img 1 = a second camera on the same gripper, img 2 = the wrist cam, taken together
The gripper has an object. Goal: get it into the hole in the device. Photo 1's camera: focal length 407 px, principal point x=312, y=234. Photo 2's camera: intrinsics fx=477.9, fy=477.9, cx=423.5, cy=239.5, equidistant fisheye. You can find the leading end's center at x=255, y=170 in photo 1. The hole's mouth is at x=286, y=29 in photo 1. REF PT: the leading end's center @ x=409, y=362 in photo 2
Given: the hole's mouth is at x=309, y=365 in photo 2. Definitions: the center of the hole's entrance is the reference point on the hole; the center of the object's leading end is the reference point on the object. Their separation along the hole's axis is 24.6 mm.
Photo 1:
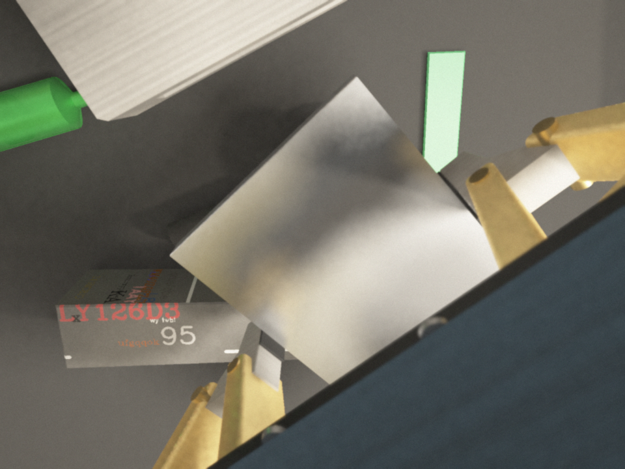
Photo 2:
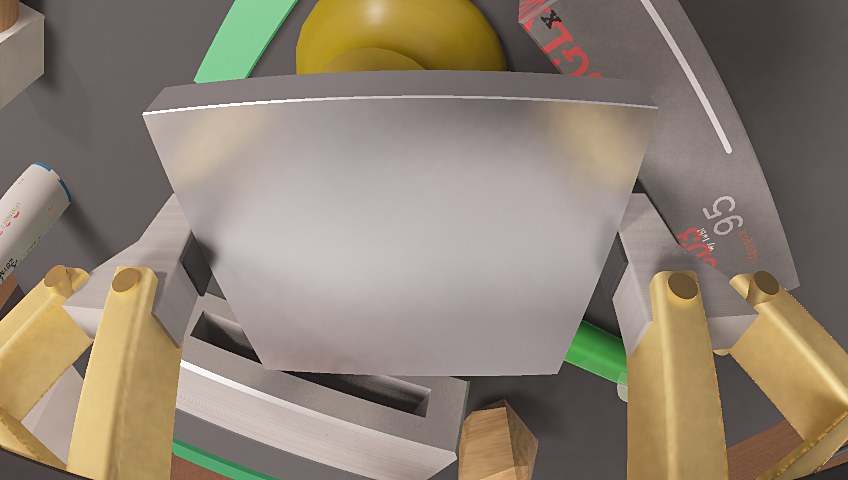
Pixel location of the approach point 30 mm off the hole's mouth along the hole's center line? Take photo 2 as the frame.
x=319, y=308
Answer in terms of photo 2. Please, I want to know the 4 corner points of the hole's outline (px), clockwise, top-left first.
x=203, y=309, x=431, y=389, x=425, y=418, x=189, y=335
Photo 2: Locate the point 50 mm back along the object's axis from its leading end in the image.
x=396, y=184
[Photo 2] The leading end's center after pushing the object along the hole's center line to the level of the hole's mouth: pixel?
x=386, y=400
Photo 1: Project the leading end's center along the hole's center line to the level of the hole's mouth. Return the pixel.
x=201, y=74
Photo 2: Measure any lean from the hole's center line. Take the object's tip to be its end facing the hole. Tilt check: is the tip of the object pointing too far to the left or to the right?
right
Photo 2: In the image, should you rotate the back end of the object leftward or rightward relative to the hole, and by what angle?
Rightward, 17°
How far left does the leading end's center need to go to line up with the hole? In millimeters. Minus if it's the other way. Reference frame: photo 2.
22.1
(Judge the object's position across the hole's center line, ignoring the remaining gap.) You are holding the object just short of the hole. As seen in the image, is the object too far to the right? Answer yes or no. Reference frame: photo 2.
Yes
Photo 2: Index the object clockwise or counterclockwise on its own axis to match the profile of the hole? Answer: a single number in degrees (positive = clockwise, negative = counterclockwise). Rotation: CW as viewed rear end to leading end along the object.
10
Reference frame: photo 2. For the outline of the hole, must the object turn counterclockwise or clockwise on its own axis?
Clockwise
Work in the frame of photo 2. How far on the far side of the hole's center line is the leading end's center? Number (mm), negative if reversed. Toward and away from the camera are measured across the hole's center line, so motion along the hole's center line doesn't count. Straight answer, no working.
-1.6
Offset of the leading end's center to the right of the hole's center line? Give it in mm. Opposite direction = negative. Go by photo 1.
-22.0
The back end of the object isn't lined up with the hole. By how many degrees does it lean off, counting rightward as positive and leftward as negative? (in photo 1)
+17°
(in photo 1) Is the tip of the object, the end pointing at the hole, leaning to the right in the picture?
No
